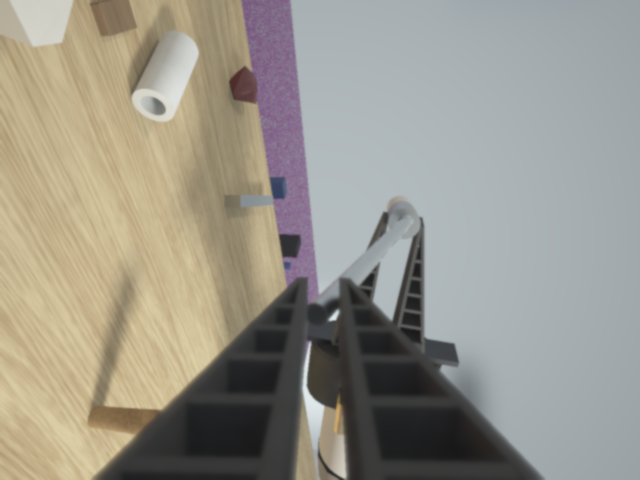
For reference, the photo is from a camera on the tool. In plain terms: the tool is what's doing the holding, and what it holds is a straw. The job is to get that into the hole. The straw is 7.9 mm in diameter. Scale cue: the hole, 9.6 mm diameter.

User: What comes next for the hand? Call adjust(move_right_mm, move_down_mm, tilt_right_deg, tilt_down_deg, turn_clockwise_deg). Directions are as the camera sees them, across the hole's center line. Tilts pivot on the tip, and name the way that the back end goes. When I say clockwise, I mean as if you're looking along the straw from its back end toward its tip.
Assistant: adjust(-1.9, 3.0, 13, 1, 0)
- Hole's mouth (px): [404, 223]
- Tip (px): [407, 220]
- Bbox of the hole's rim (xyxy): [397, 216, 411, 230]
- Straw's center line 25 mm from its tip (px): [400, 227]
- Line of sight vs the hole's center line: 12.5°
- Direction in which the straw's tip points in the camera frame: [0.37, -0.22, 0.90]
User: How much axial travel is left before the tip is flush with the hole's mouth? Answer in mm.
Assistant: Hard to tell from nearly end-on: roughly 0 to 23 mm. A side view would settle it.
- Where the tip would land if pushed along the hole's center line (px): [407, 219]
